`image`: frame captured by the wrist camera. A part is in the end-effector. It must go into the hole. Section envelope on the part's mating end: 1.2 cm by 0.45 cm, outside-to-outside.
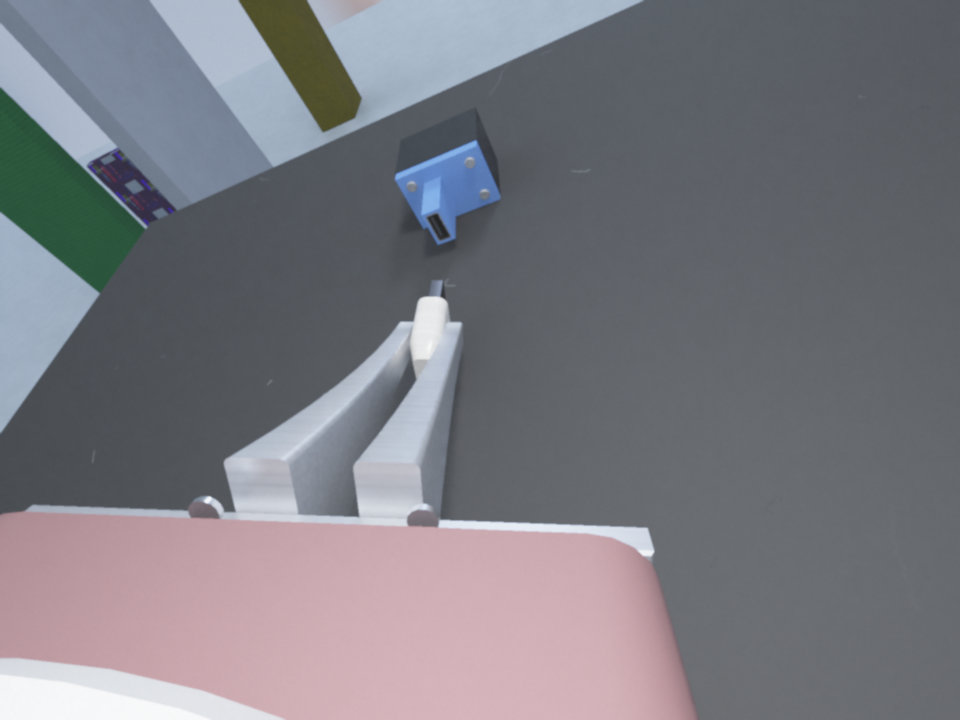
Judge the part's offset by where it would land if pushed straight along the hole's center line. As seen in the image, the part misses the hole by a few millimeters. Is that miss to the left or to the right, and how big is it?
To the right, 1 mm

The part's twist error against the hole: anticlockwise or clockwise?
The twist error is clockwise.

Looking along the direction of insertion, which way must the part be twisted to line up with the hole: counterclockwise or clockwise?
counterclockwise

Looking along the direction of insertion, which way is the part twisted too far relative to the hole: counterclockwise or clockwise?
clockwise

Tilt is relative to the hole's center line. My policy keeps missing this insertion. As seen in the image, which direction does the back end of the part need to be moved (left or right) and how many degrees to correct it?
Right, 5 degrees

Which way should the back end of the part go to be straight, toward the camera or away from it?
Toward the camera, by 3°.

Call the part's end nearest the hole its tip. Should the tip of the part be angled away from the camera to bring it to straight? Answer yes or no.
yes

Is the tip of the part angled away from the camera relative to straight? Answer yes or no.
no

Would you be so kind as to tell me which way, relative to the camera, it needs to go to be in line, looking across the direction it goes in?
Away from the camera

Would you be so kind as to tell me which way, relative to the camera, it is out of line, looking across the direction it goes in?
Toward the camera

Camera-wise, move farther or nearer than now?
Farther
